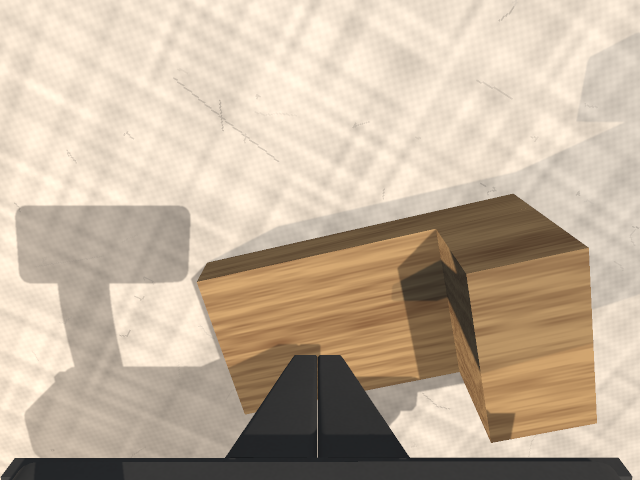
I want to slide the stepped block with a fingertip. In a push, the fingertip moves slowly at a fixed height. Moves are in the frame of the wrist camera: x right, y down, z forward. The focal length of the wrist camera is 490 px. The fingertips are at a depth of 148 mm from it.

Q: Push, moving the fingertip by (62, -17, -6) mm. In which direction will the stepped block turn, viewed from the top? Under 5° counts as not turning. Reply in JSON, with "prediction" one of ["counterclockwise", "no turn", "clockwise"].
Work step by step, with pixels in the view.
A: The push goes from (317, 361) to (530, 309).
In the view, it goes mostly right.
The center of mass is at (420, 312). Projected to the push's height, it's at (430, 338).
The push's line passes through the center of mass.
Pushing right, through the center of mass, slides it with almost no turn.
Answer: {"prediction": "no turn"}

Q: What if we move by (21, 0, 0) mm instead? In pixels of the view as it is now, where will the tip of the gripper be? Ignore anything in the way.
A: (388, 361)

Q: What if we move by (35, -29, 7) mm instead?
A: (430, 265)

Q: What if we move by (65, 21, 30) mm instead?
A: (495, 398)

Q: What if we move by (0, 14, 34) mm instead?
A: (318, 377)

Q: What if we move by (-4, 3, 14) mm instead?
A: (306, 360)
